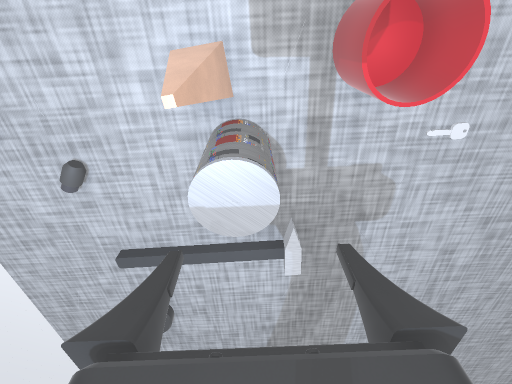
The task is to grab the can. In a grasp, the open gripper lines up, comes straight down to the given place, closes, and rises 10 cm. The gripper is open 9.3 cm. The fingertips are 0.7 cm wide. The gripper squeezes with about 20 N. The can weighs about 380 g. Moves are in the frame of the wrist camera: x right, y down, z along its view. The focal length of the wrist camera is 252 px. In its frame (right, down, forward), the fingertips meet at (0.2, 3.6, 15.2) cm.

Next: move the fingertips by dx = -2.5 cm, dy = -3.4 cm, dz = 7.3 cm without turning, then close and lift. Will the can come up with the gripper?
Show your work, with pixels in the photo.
Open fingertips: (178, 195) and (282, 191)
Their height above the table: 8.7 cm
Way in: clear.
The fingers overlap it by 2.3 cm from their tips.
Width at the pads: 7.3 cm
Once gripped, the pads press on it about 5° from head-on.
Weight: about 380 g
Center of mass: (237, 171), 0.6 cm horizontally from the middle of where it's gripped
The pads can hold that.
Answer: Yes

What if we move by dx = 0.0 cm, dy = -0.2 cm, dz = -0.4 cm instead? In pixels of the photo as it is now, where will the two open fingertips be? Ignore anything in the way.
(181, 252) and (338, 245)

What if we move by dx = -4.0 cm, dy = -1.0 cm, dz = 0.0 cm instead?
(116, 237) and (270, 230)
